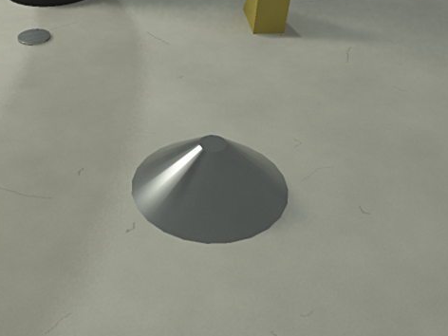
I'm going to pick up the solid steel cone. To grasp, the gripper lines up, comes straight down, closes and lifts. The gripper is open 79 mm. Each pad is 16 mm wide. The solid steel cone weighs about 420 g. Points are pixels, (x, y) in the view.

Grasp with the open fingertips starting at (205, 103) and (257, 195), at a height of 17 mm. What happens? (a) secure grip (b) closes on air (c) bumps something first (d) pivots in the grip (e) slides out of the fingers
e
